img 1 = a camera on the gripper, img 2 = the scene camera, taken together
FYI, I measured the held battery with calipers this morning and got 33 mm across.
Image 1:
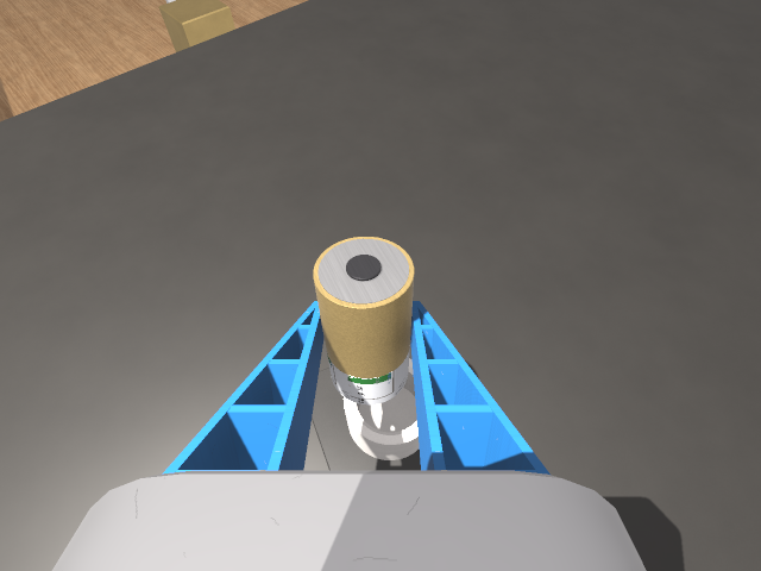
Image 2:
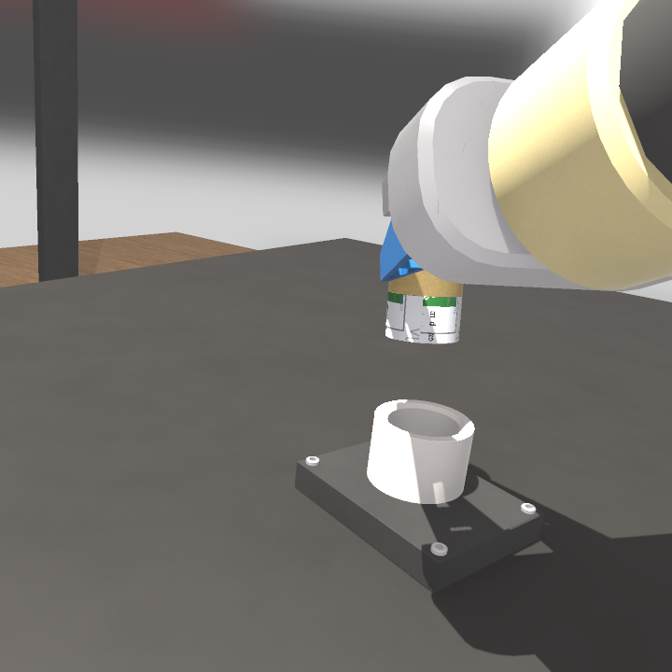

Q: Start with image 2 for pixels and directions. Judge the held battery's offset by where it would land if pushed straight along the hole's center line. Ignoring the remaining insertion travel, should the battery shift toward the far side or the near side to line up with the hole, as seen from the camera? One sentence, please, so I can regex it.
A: It should shift toward the far side.

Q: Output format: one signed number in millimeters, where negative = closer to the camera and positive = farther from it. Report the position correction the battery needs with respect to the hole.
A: 7.4

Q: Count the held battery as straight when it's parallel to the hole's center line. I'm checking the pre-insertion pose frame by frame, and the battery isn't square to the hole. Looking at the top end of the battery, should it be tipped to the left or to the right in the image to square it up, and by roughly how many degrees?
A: To the right, about 4°

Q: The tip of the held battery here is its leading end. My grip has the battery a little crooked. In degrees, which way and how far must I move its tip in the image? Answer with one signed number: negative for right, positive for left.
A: 4°

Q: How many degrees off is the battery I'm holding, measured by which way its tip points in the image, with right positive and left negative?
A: 4°

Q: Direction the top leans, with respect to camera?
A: Away from the camera.

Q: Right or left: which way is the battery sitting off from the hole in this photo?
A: left

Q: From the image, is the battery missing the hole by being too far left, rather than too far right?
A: Yes
